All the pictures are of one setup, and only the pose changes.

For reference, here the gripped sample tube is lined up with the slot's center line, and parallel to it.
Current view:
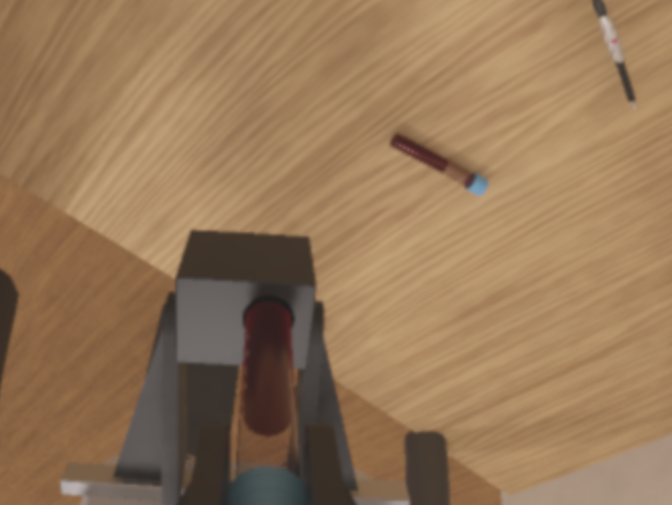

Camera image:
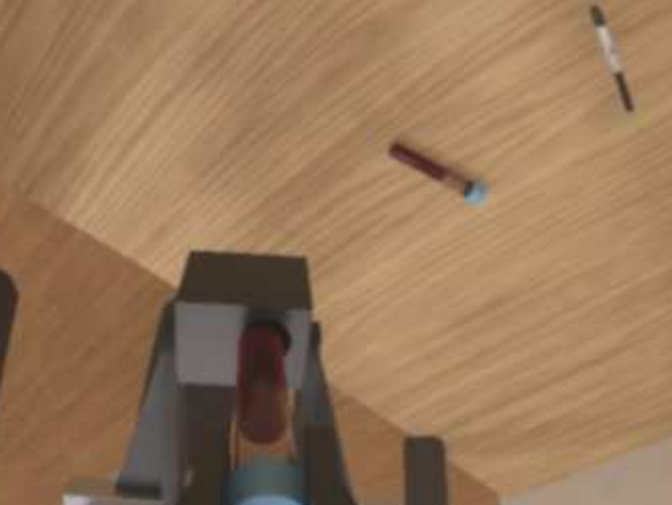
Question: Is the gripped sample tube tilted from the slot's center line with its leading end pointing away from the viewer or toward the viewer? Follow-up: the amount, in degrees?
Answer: Away, 8°

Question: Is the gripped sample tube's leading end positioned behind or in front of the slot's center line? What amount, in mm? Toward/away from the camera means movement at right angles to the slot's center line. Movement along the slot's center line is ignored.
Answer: Behind, 0.6 mm

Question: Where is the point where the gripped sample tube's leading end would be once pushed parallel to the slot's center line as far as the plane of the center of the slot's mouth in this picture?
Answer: [259, 343]

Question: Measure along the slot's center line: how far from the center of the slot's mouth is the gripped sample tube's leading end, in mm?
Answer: 0.8 mm

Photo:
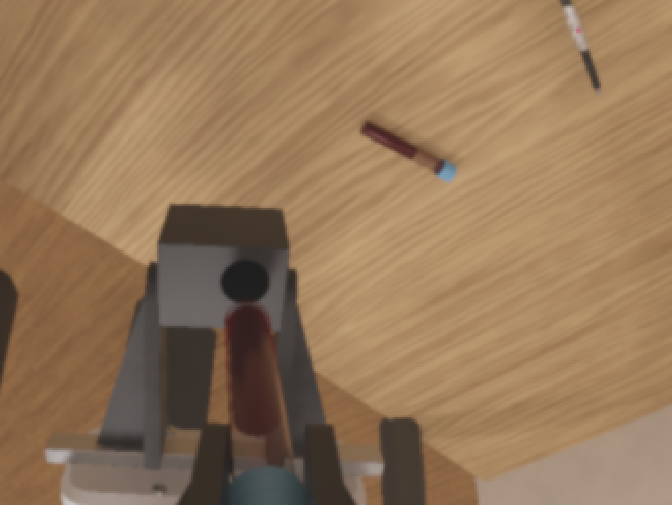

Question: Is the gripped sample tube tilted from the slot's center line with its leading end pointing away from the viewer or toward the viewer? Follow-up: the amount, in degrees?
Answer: 0°

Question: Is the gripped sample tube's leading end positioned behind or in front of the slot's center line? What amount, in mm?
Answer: Behind, 3.9 mm

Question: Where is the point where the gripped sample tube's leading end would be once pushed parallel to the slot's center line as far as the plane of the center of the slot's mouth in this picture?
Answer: [246, 296]

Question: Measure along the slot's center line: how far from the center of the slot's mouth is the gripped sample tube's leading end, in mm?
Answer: 12.8 mm

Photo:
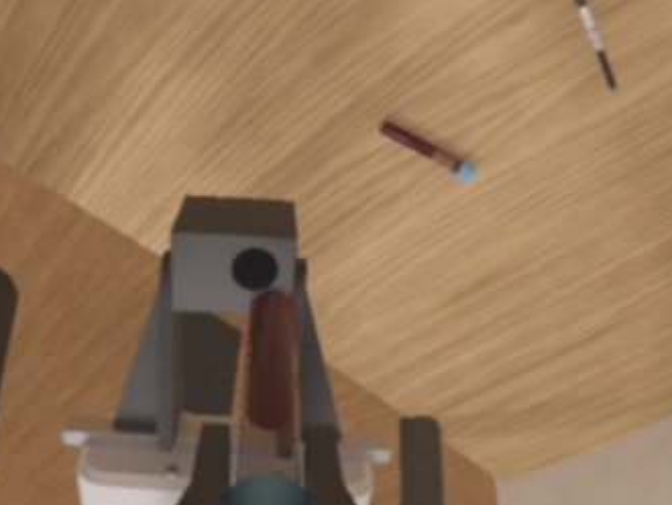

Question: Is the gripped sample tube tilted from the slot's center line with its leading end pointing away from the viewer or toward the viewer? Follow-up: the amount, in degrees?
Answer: Toward, 5°

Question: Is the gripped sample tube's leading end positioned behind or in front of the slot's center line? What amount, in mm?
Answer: In front, 0.6 mm

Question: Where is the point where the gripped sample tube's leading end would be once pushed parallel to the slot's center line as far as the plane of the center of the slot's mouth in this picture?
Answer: [272, 268]

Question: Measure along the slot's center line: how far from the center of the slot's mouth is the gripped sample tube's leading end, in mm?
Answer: 20.6 mm

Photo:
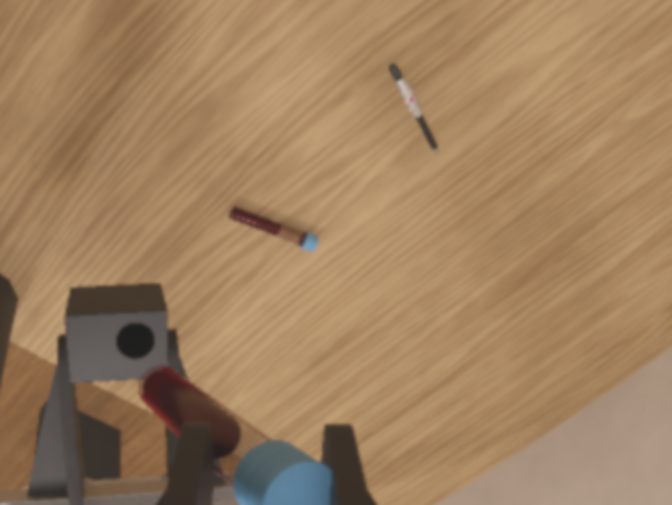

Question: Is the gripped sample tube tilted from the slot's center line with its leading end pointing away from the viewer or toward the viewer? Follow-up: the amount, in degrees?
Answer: Away, 9°

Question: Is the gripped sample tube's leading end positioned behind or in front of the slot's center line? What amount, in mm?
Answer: In front, 7.4 mm

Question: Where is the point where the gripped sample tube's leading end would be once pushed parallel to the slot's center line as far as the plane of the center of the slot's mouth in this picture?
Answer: [147, 317]

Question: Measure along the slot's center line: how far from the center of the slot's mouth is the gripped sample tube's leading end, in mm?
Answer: 52.4 mm

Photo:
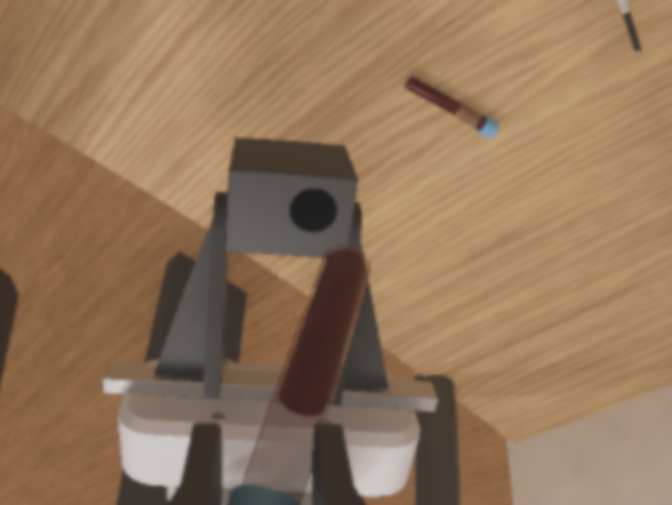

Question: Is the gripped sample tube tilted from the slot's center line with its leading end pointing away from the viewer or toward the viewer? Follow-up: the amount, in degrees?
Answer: Toward, 14°

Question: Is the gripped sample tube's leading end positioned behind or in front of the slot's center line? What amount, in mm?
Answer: Behind, 1.8 mm

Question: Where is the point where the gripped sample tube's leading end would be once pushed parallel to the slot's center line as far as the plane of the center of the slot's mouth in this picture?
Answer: [336, 212]

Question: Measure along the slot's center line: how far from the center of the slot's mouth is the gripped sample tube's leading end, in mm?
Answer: 29.6 mm
